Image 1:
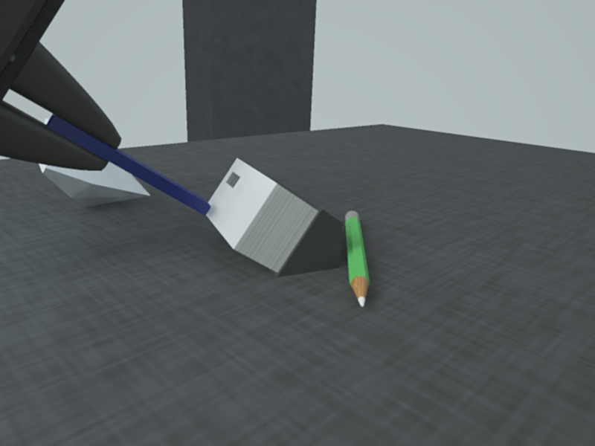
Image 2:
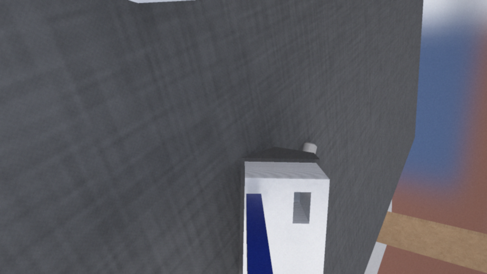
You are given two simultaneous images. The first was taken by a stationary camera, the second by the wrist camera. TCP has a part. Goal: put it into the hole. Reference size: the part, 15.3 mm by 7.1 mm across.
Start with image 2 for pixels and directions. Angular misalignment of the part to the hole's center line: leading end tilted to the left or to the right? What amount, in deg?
0.0°
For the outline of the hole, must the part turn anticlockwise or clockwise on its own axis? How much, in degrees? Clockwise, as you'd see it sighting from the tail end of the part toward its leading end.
Clockwise, 1.1°
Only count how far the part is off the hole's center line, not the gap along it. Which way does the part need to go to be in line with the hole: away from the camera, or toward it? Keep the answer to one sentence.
It needs to go away from the camera.
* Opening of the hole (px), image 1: [233, 179]
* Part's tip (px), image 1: [206, 208]
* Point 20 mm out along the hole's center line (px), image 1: [206, 162]
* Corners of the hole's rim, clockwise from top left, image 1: [232, 171], [240, 177], [233, 188], [225, 182]
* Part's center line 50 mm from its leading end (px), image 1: [133, 166]
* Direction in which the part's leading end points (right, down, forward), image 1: [0.73, 0.46, 0.51]
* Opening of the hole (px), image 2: [301, 208]
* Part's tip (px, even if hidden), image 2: [253, 208]
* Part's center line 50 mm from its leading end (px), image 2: [258, 267]
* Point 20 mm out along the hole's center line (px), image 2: [309, 226]
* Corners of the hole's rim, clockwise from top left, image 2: [294, 191], [311, 192], [309, 223], [292, 223]
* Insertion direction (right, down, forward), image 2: [0.00, -0.19, 0.98]
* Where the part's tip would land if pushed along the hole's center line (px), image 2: [253, 204]
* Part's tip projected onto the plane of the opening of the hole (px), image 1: [211, 211]
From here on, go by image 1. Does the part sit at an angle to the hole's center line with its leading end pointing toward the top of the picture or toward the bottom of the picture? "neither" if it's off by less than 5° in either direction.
neither
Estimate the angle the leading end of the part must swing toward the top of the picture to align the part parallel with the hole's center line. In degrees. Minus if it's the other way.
0.0
